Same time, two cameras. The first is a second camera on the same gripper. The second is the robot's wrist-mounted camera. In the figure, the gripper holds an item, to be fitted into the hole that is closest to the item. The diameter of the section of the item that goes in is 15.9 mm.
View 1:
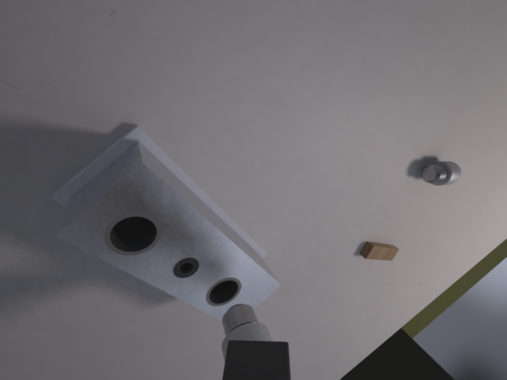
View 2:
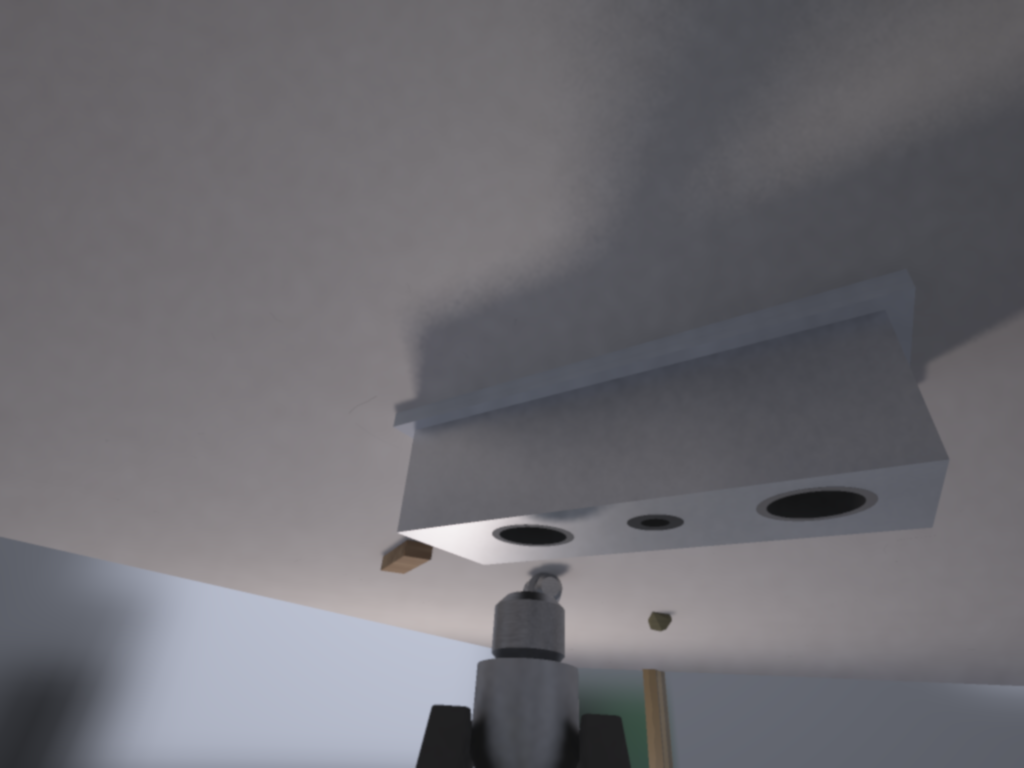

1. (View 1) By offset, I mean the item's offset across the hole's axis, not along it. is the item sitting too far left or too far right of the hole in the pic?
too far right

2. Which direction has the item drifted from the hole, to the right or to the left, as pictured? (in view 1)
It has drifted to the right.

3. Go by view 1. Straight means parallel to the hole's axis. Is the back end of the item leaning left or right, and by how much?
Left, 6°
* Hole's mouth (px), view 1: [224, 292]
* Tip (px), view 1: [236, 311]
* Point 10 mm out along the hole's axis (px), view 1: [230, 307]
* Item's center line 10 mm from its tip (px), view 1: [242, 330]
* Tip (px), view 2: [530, 598]
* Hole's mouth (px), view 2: [532, 536]
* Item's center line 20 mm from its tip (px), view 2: [526, 700]
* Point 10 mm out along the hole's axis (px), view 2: [531, 580]
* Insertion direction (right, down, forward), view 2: [0.05, -0.85, 0.52]
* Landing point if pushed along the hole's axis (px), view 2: [532, 538]
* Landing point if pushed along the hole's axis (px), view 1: [227, 290]

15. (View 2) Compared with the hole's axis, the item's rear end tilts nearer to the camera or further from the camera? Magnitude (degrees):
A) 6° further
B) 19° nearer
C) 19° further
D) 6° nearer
D

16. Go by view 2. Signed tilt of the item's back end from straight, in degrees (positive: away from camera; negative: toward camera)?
-6°

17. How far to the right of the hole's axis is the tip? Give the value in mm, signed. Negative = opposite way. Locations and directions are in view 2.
-0.2

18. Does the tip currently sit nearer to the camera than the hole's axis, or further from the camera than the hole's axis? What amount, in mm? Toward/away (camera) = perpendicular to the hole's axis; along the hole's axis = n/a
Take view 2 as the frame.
1.8 mm further

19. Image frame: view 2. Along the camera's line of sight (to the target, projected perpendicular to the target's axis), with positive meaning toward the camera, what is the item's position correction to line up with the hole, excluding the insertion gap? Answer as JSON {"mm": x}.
{"mm": 1.8}
